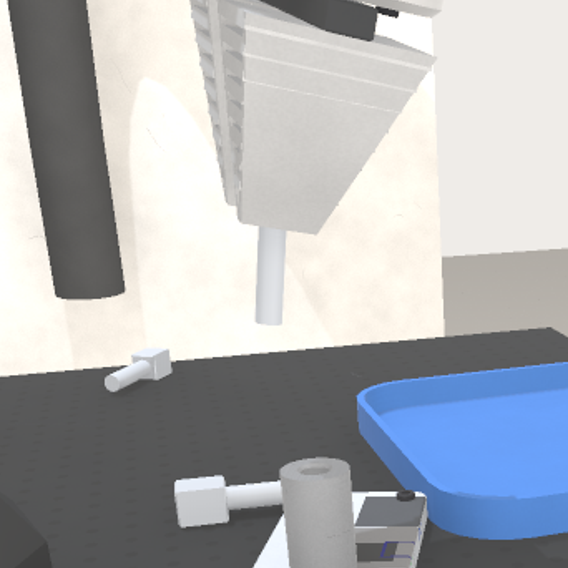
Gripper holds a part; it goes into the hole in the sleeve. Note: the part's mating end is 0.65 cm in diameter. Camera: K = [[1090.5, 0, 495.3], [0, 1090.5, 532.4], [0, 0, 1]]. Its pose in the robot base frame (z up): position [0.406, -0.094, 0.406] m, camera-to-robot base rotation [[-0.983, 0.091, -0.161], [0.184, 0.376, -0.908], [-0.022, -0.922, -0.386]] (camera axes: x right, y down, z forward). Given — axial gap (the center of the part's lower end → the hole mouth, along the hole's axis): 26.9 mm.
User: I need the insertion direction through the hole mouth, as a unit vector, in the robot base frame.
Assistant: [0.00, 0.00, -1.00]
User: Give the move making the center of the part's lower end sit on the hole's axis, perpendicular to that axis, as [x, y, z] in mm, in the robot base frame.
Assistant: [-7.7, 33.1, 0.0]
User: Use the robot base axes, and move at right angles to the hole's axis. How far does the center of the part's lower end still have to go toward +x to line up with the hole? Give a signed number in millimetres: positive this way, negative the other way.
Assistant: -7.7
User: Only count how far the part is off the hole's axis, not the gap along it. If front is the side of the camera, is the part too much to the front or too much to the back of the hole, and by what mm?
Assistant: Too much to the back, 33.2 mm.
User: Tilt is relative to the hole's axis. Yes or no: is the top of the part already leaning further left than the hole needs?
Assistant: no
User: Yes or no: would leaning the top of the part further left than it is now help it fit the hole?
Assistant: yes
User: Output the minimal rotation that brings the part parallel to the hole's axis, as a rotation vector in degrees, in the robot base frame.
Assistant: [-1, 8, 0]
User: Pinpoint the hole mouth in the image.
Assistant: [314, 468]
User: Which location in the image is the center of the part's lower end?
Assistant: [268, 322]
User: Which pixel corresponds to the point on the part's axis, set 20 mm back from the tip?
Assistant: [272, 238]
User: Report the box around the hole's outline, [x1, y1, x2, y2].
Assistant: [299, 464, 329, 473]
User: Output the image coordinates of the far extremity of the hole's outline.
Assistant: [314, 464]
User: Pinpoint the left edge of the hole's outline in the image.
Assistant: [299, 470]
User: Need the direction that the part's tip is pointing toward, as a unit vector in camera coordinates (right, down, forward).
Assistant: [-0.11, 0.93, 0.34]
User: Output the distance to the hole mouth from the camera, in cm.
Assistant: 25.0 cm
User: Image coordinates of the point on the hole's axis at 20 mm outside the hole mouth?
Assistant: [306, 382]
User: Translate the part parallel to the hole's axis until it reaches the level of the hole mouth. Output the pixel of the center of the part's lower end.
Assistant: [279, 429]
